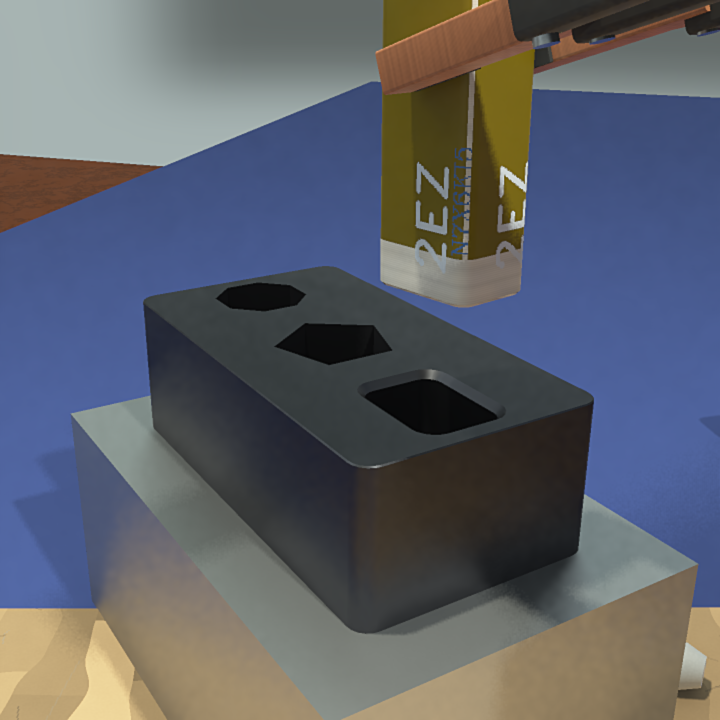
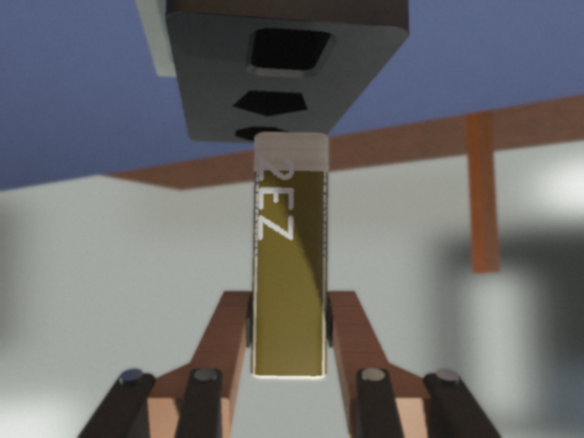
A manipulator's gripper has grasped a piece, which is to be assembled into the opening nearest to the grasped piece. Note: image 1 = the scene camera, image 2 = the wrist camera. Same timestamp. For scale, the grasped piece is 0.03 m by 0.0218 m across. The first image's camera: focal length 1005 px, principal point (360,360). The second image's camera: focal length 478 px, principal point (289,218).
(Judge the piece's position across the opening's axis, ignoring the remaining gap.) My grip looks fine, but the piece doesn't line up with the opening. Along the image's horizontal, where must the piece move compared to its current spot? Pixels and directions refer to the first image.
To the left of it.
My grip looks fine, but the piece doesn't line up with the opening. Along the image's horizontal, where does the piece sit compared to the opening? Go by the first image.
To the right of it.
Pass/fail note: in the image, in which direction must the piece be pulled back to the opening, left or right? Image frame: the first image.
Left
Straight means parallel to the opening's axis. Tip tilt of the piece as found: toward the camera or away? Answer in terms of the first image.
As found, the tip is tilted 2° toward the camera.
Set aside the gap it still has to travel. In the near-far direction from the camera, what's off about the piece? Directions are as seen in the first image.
It's too near the camera.
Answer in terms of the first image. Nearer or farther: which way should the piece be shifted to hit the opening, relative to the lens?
Farther
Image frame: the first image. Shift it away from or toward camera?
Away
